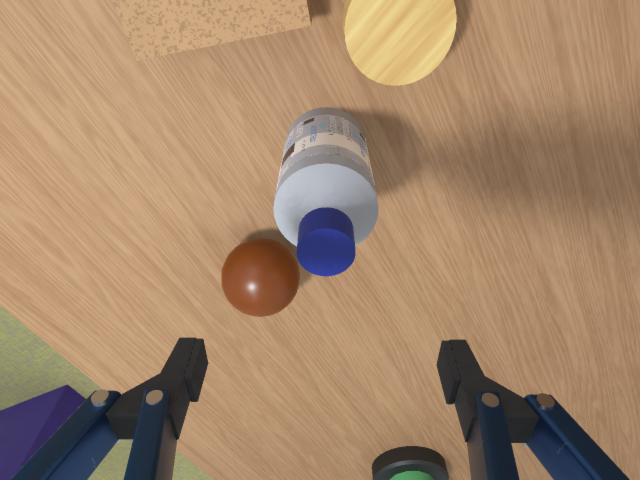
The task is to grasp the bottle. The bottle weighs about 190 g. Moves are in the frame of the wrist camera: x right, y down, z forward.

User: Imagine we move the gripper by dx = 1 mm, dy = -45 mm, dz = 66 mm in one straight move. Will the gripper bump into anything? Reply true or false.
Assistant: false

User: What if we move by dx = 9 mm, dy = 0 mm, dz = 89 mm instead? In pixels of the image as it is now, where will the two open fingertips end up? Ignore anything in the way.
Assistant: (266, 309) and (412, 310)

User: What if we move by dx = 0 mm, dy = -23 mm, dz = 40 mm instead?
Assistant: (230, 273) and (413, 274)
